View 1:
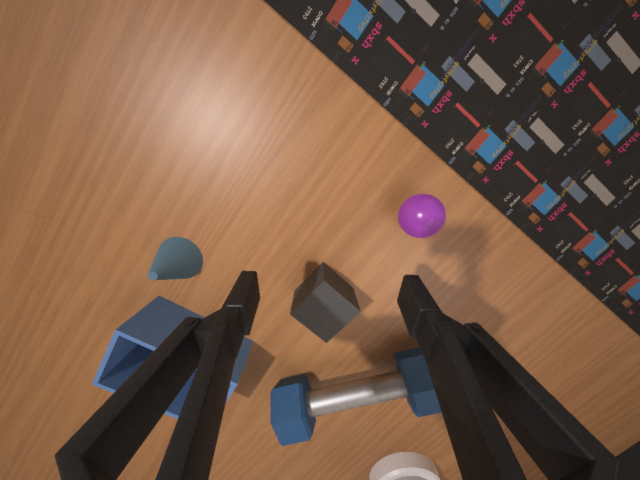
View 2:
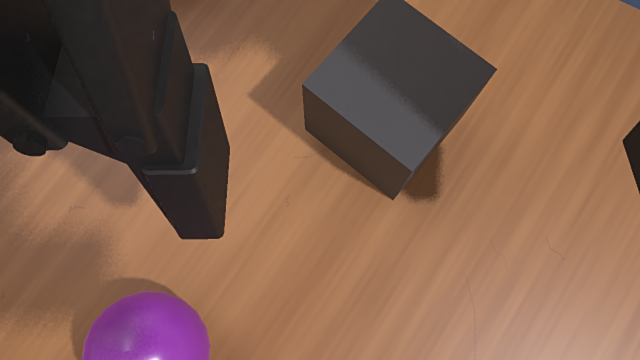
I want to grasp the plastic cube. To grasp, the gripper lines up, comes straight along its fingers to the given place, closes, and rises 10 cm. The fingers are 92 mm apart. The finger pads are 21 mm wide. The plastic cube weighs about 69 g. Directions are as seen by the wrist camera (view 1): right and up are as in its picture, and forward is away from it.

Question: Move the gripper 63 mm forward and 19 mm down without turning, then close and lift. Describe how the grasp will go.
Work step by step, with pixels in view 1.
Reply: Open fingertips: (277, 293) and (377, 295)
Their height above the table: 22 mm
Way in: clear.
The fingers overlap it by 24 mm from their tips.
Width at the pads: 59 mm
Once gripped, the pads press on it head-on.
Weight: about 69 g
Center of mass: (324, 300)
The pads can hold that.
Answer: It's held firmly, and lifts cleanly.

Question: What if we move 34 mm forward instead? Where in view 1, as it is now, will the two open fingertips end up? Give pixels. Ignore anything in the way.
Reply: (270, 277) and (385, 279)

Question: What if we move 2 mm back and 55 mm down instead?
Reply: (258, 372) and (400, 374)

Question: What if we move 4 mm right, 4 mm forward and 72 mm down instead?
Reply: (267, 391) and (404, 393)

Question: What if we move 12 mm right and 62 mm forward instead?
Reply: (290, 272) and (390, 274)

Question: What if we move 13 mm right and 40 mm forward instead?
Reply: (287, 275) and (399, 278)

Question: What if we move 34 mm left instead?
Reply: (206, 285) and (347, 288)

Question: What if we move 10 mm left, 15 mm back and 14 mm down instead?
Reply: (234, 313) and (391, 317)

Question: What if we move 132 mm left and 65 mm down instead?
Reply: (56, 385) and (199, 387)
